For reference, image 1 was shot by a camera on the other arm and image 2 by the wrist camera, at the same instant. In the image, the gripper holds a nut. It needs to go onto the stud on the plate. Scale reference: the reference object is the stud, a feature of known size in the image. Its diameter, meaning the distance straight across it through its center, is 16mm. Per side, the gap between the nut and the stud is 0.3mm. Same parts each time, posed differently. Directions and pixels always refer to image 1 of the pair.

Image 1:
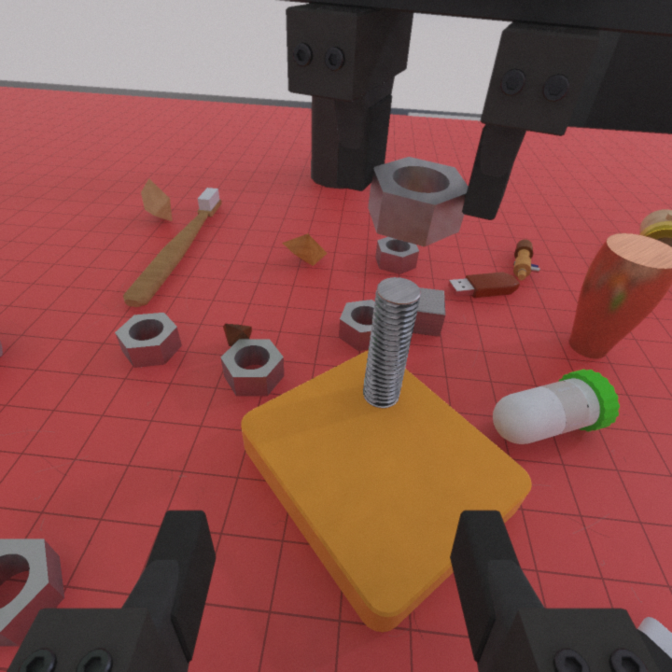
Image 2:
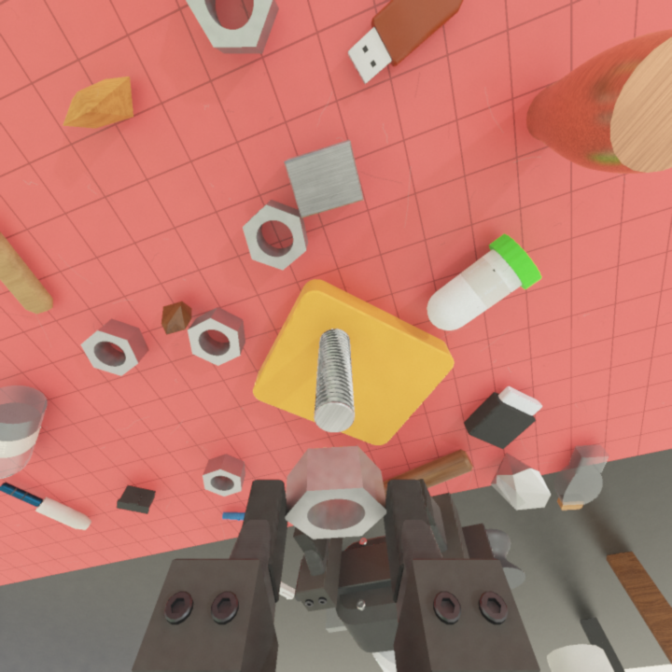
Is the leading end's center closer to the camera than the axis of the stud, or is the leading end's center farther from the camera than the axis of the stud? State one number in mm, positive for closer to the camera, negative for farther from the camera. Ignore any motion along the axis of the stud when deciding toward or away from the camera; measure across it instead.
-1.6
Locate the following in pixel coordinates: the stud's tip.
(398, 289)
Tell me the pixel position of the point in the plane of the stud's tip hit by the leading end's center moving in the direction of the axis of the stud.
(400, 286)
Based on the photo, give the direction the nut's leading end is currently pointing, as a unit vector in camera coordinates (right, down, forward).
[-0.06, 0.70, 0.71]
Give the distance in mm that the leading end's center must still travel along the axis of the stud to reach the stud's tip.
25.4 mm

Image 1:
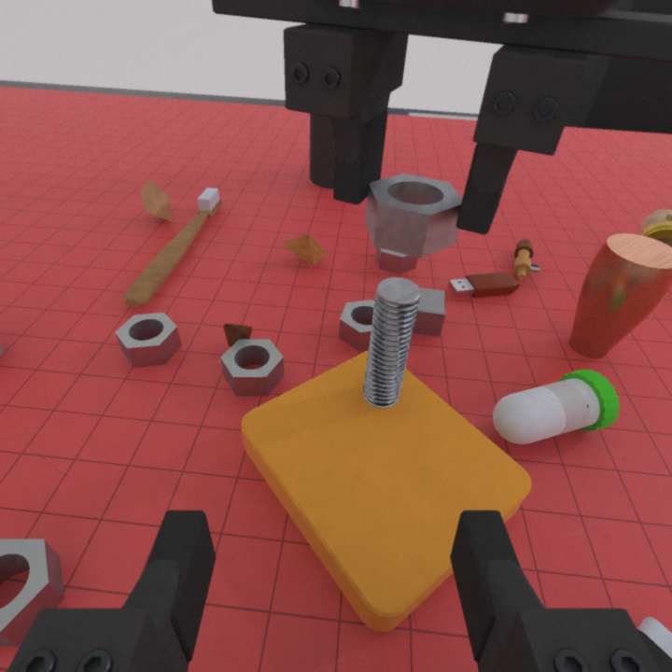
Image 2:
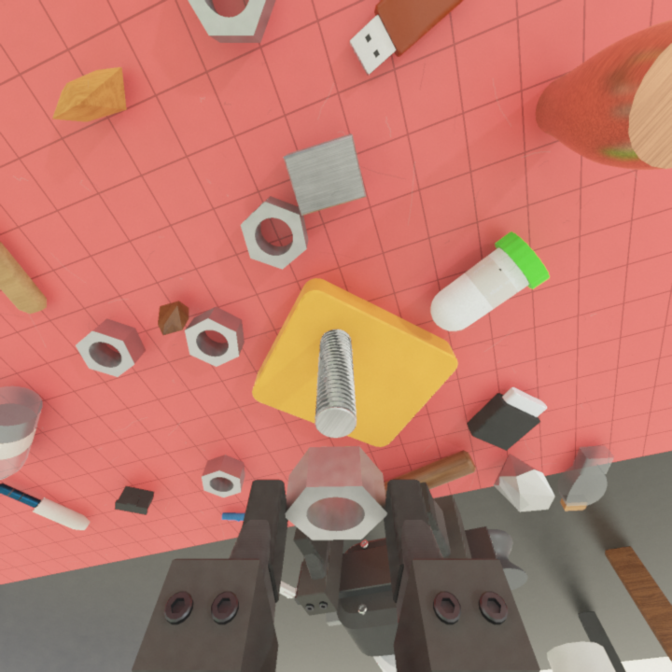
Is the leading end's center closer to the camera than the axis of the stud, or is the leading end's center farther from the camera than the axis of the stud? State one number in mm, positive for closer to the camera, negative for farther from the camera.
0.0
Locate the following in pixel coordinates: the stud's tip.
(398, 289)
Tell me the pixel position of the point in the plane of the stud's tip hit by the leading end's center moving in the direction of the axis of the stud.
(398, 289)
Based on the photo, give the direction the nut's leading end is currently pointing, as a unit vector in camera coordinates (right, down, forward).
[-0.04, 0.75, 0.66]
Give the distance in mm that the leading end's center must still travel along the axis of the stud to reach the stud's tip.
21.3 mm

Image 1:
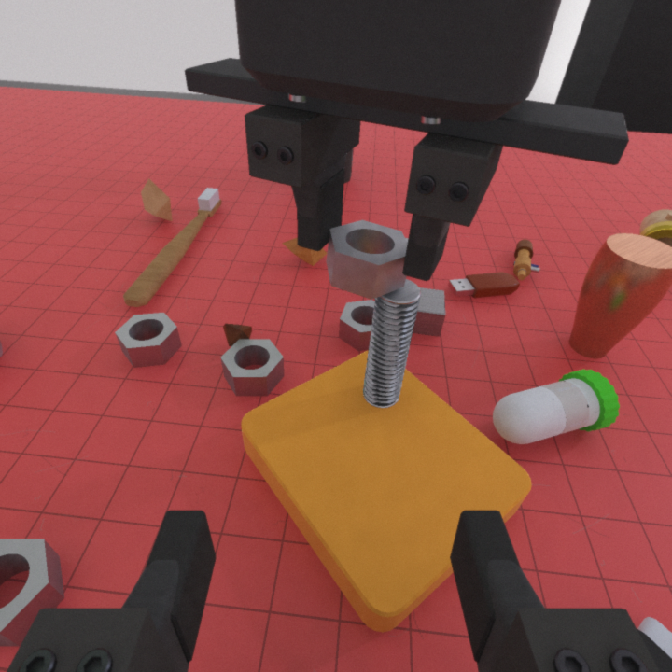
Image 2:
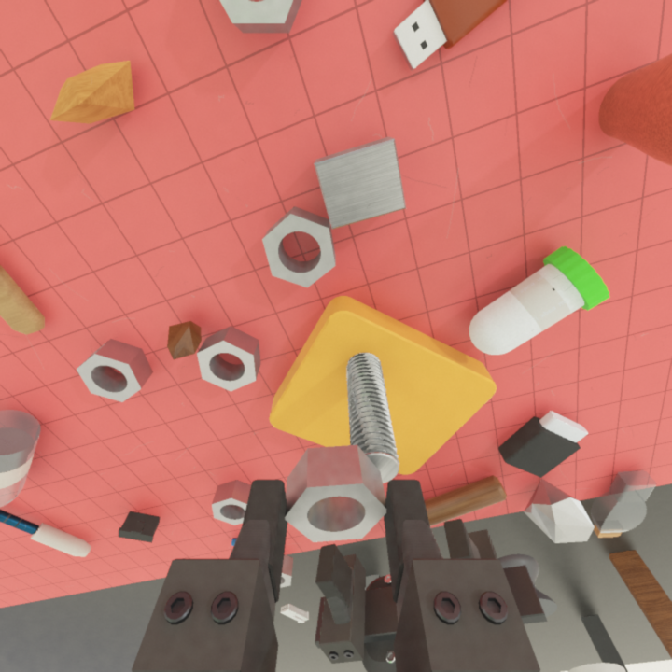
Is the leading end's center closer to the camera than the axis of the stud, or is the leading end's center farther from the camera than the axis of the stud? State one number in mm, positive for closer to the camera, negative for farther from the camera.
-3.7
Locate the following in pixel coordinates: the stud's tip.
(398, 289)
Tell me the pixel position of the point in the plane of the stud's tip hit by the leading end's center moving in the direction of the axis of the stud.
(363, 278)
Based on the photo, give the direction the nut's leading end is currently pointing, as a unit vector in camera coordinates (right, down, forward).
[-0.11, 0.75, 0.66]
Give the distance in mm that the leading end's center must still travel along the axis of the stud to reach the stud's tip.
1.7 mm

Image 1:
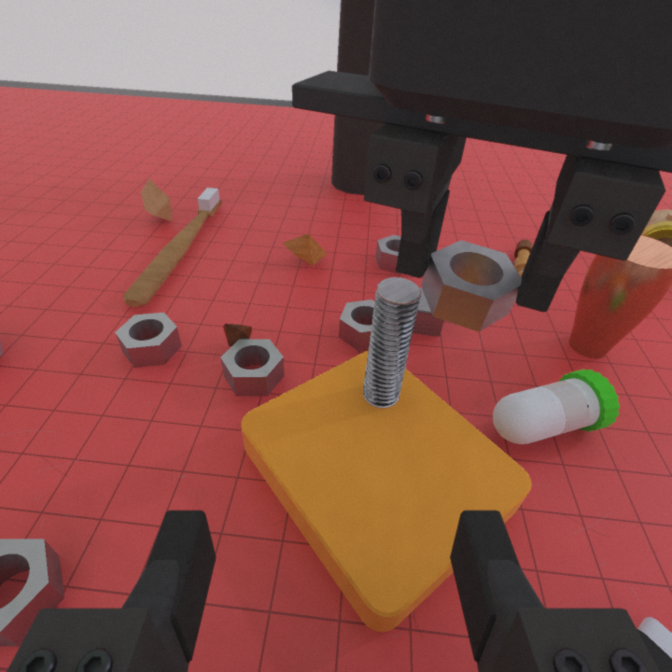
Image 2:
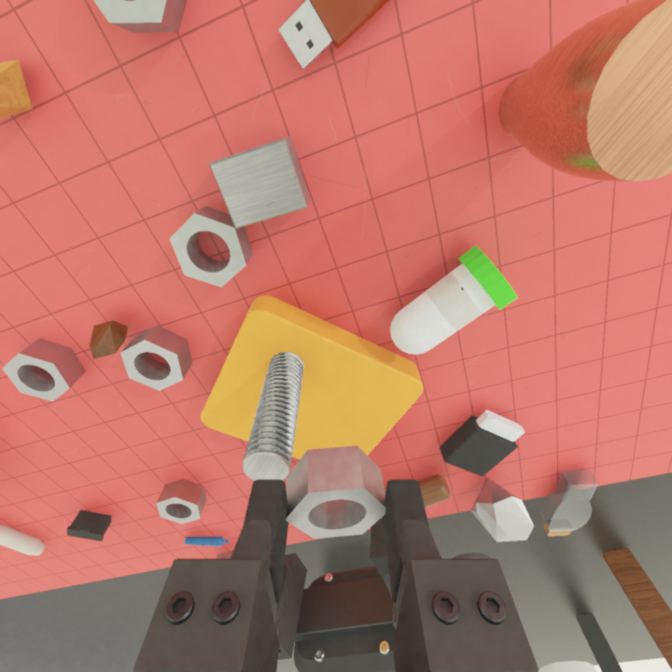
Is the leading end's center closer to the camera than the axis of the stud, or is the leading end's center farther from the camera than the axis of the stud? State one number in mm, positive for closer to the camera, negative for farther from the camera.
1.7
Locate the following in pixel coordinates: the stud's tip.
(398, 289)
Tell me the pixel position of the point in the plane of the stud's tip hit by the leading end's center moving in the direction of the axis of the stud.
(461, 304)
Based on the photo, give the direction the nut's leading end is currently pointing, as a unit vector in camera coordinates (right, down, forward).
[-0.08, 0.68, 0.72]
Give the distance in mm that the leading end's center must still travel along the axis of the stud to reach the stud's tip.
1.9 mm

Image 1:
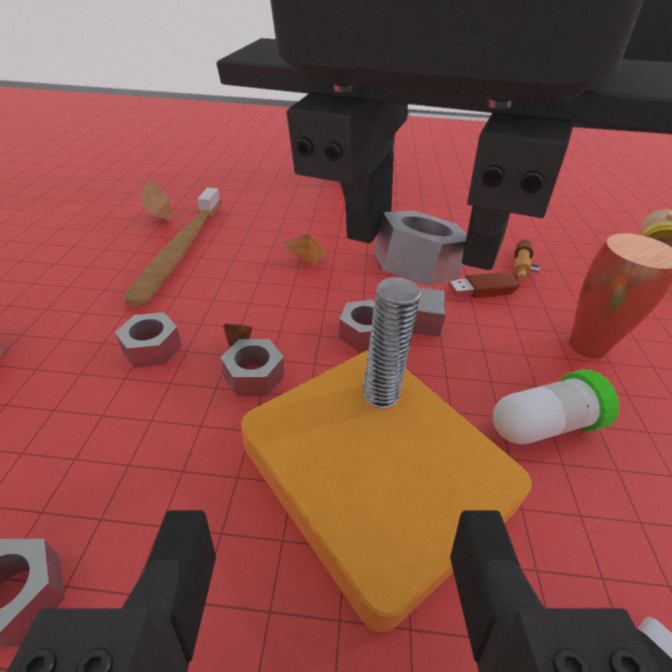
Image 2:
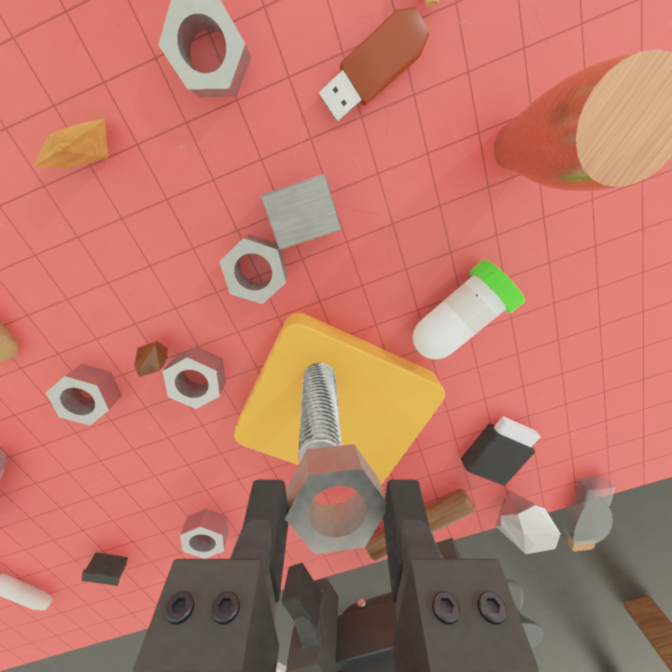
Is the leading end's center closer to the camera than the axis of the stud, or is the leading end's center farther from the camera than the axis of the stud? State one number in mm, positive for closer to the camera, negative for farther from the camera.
1.0
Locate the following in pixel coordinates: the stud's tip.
(398, 289)
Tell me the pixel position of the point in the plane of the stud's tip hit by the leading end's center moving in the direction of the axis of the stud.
(409, 292)
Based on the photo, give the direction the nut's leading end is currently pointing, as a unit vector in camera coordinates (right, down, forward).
[-0.19, 0.83, 0.53]
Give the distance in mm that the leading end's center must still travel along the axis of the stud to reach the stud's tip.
10.9 mm
